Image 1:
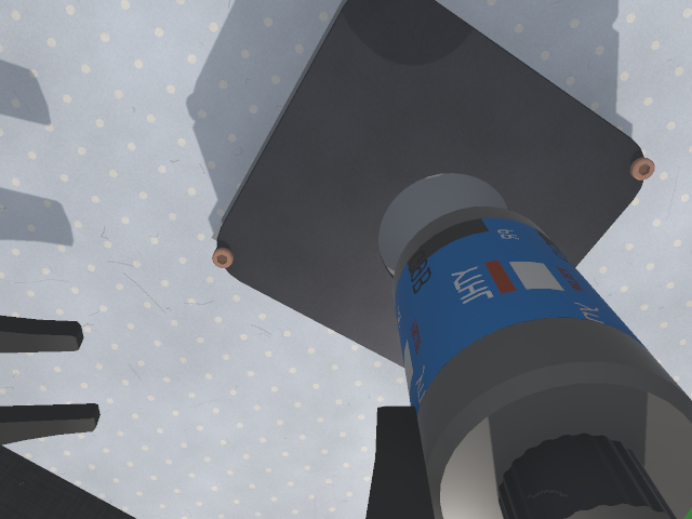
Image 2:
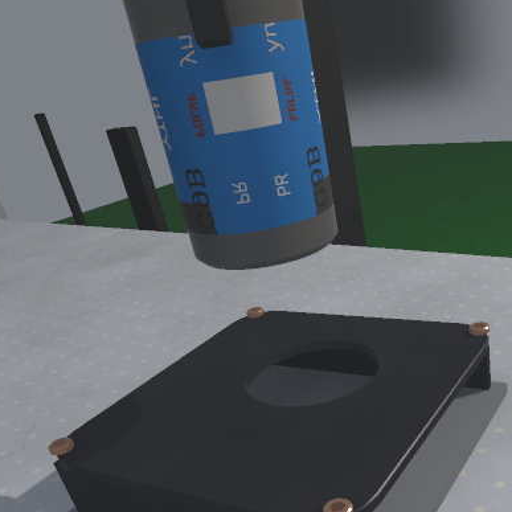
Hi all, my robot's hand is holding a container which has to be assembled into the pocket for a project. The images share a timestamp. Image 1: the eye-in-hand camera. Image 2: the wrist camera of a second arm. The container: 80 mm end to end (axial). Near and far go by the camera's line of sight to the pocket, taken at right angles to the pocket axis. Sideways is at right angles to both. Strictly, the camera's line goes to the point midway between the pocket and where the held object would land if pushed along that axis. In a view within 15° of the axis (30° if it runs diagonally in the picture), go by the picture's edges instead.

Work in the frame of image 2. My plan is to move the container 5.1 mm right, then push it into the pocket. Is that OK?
Yes. It's already straight, so go ahead.
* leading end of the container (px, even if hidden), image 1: x=473, y=281
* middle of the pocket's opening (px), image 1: x=446, y=239
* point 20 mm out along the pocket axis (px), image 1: x=456, y=263
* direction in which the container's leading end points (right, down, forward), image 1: [0.00, -0.41, 0.91]
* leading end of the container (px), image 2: x=268, y=247
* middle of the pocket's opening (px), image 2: x=312, y=370
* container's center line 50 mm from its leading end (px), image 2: x=225, y=52
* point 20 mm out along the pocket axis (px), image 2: x=300, y=314
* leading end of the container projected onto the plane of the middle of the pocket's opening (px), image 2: x=297, y=373
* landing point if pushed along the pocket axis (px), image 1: x=446, y=224
